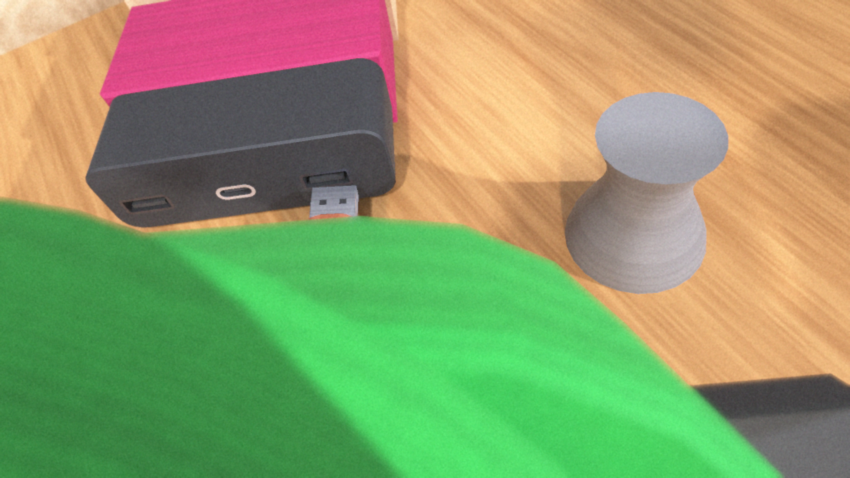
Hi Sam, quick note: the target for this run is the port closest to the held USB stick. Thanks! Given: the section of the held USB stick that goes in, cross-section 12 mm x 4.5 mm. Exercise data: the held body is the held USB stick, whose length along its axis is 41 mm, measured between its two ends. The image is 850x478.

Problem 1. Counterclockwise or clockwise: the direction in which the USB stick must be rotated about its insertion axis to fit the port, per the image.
counterclockwise

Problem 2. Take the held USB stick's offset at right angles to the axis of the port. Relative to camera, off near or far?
Far

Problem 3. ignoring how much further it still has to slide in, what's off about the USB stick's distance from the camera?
it's too far

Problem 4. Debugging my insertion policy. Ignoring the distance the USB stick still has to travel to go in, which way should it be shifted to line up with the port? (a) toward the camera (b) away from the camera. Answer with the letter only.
a

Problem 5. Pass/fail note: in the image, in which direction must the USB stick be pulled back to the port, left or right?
Left

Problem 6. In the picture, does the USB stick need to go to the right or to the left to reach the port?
It needs to go to the left.

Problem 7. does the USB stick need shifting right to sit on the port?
no
